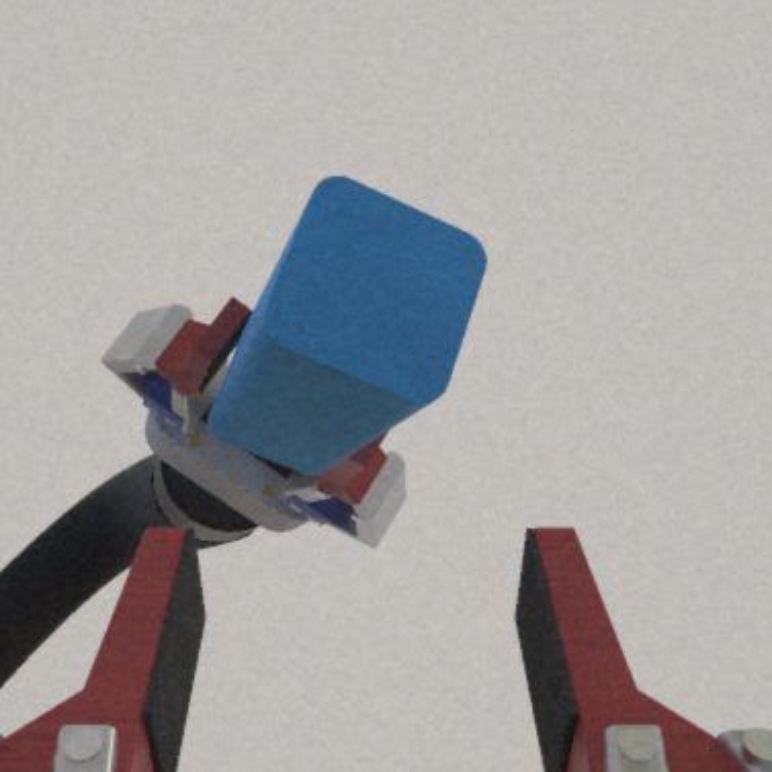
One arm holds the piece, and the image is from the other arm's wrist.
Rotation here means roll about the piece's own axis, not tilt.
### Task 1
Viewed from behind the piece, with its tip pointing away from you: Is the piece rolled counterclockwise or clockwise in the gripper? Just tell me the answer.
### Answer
Clockwise
